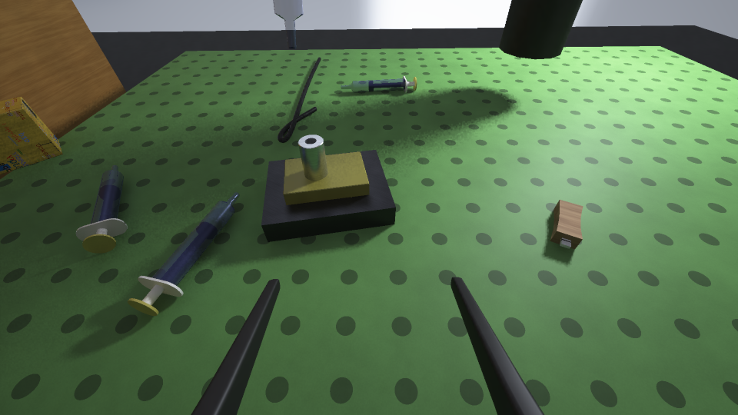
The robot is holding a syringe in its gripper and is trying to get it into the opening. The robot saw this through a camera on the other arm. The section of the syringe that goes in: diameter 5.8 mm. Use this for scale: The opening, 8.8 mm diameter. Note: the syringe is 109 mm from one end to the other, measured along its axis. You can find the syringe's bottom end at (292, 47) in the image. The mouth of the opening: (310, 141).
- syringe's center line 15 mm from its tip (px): (289, 18)
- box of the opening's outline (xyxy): [304, 137, 316, 144]
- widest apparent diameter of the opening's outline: 12 px
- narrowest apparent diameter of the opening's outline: 6 px
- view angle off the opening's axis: 59 deg
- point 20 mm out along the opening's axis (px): (306, 116)
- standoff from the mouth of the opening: 65.8 mm
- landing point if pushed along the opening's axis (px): (308, 142)
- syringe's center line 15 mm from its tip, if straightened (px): (287, 19)

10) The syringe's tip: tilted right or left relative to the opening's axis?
left
